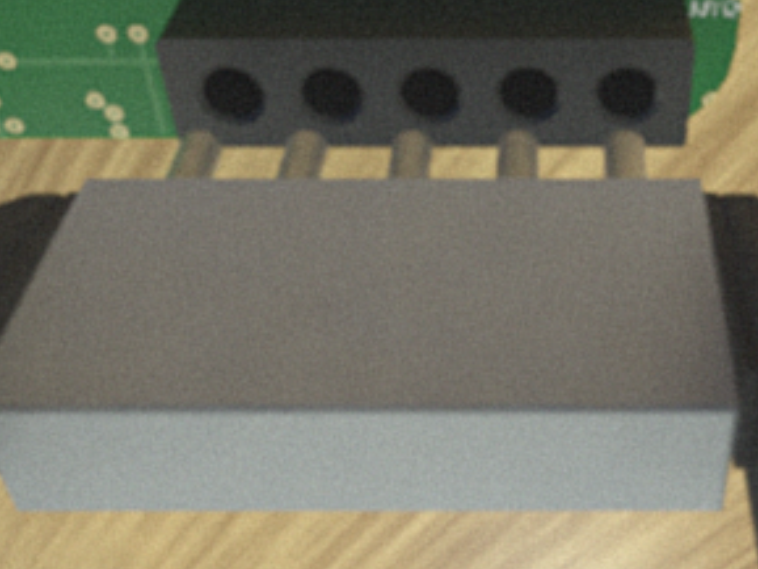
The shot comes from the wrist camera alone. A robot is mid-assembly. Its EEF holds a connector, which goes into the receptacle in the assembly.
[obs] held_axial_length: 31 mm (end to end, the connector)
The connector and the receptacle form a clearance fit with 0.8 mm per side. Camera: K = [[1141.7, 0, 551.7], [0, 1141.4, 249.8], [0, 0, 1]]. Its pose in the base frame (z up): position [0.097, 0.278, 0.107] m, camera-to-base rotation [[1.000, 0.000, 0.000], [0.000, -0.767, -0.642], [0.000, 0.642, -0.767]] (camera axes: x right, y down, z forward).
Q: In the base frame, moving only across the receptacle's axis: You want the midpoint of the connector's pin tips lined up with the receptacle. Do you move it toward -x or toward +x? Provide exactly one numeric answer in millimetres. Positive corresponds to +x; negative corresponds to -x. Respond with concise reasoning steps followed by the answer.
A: Move to the right ≈ 0.6 mm, along [0.98, -0.20, 0.00]
Move further from the camera ≈ -0.2 mm, along [-0.20, -0.98, 0.00]
x: 0.6 × 0.98 + -0.2 × -0.2 = 0.6 mm
Final answer: +0.6
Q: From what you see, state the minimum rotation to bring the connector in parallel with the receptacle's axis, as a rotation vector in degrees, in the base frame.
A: [0, 0, 0]
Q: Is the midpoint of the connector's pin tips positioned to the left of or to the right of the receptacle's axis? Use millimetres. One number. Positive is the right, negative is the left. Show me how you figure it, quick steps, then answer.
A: Leading end at (412, 148), receptacle at (429, 95)
Gap along the axis ≈ 7.2 mm
Pushed straight in, it lands at (421, 96)
Its miss has a component of 8.0 px to the left
Scale that way ≈ 12.49 px/mm
Offset = 8.0 / 12.49 = 0.6 mm
Final answer: -0.6
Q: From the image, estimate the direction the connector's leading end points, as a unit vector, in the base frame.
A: [0.00, 0.00, -1.00]
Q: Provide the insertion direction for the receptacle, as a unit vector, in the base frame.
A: [0.00, 0.00, -1.00]
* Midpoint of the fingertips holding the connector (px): (396, 235)
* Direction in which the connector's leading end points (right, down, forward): [0.00, -0.64, 0.77]
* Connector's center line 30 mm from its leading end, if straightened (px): (362, 456)
